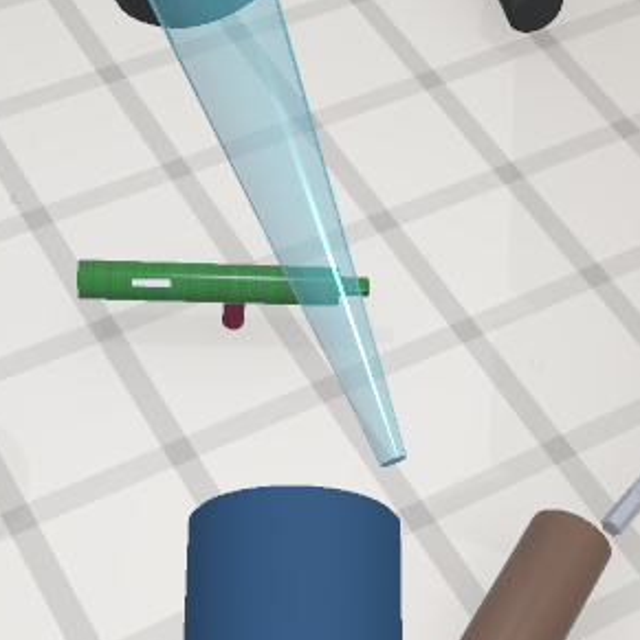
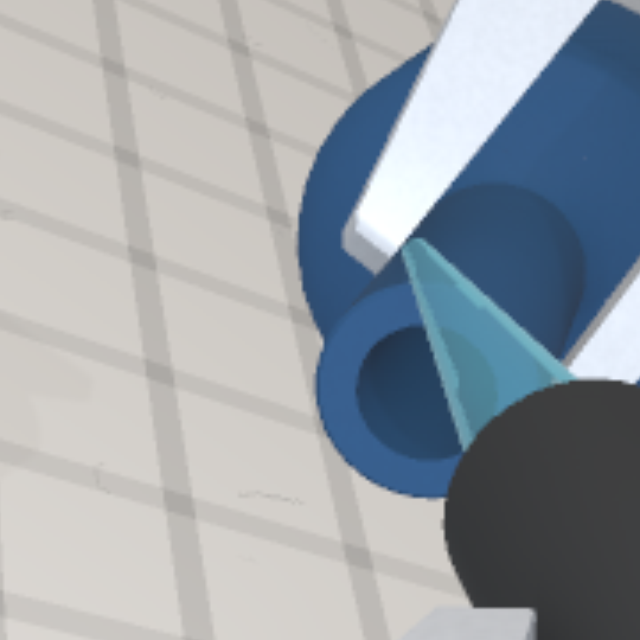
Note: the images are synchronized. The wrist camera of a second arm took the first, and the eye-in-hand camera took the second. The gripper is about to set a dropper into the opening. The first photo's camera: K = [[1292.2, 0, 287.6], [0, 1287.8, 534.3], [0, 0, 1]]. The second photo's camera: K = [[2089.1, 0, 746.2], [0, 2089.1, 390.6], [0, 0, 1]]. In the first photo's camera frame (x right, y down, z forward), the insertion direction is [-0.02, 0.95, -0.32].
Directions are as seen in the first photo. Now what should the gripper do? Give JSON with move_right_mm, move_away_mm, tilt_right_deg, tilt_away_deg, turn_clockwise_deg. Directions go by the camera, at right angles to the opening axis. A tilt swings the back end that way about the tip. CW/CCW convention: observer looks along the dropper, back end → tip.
{"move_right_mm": -7.8, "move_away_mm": 8.4, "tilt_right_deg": 20, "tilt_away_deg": 8, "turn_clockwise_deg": 0}
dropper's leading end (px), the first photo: (393, 461)
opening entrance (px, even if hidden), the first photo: (294, 521)
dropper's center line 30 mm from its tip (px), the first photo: (262, 119)
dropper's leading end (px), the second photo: (416, 251)
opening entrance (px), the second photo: (426, 393)
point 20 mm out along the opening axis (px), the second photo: (381, 472)
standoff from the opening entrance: 0.19 cm
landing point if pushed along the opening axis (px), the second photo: (420, 246)
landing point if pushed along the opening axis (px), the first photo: (394, 484)
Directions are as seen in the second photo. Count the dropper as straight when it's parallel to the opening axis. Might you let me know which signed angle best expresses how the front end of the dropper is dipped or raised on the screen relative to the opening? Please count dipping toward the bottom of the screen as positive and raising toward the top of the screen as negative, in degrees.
-8°
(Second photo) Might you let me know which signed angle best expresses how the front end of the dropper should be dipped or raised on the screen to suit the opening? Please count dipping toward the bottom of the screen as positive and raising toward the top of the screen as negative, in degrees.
+8°
